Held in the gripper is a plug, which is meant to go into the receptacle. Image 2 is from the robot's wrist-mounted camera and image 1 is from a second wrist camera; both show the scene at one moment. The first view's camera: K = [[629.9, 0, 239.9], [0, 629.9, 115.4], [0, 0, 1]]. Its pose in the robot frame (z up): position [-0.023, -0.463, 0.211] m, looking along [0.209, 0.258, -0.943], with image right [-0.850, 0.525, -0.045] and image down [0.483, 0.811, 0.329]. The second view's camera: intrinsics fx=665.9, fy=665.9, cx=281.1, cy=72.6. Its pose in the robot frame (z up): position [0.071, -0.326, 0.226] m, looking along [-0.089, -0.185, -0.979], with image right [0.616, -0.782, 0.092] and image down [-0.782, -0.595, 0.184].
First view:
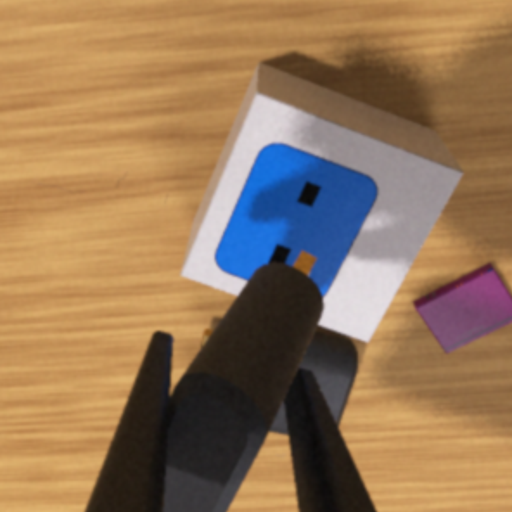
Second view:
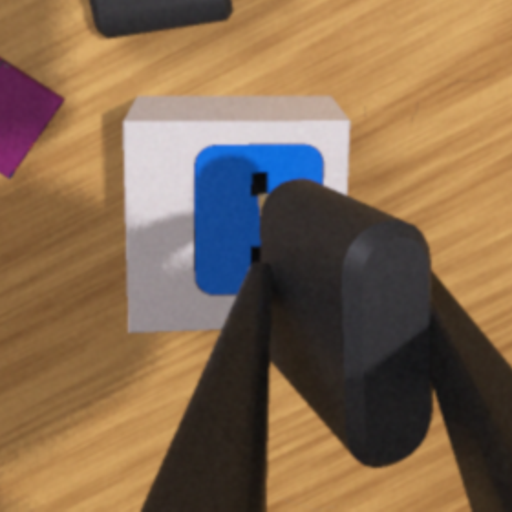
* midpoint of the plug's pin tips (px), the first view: (289, 295)
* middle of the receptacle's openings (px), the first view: (294, 225)
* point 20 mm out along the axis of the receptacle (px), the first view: (296, 263)
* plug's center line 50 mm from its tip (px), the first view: (203, 447)
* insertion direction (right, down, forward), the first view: [0.05, -0.33, 0.94]
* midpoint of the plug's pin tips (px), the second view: (267, 251)
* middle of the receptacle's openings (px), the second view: (258, 221)
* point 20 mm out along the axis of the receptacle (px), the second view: (263, 252)
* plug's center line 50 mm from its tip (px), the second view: (378, 336)
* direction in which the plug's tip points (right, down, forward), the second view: [-0.40, -0.05, 0.91]
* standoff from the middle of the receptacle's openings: 28.3 mm
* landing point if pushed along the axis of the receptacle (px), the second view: (260, 206)
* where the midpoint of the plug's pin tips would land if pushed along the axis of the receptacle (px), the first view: (287, 237)
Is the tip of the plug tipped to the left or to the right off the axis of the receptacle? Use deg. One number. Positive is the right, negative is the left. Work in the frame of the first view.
20
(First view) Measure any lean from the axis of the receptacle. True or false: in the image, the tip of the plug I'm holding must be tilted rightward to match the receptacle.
False
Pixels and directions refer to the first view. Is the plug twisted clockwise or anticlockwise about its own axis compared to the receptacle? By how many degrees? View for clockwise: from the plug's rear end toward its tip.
anticlockwise, 1°
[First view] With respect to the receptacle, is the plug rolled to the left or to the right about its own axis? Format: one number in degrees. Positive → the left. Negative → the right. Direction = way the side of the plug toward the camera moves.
1
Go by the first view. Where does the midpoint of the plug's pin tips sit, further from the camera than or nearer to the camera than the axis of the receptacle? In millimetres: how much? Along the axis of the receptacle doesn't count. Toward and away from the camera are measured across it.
further, 3.8 mm
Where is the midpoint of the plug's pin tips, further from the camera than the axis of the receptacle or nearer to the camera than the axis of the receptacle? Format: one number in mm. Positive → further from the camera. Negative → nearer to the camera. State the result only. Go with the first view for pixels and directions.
3.8
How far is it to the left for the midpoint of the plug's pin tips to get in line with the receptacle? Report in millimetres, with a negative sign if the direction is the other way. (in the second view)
1.1
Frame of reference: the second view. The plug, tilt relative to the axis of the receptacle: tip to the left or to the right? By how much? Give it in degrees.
left, 19°
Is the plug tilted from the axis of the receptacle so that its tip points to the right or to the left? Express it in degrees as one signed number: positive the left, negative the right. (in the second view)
19
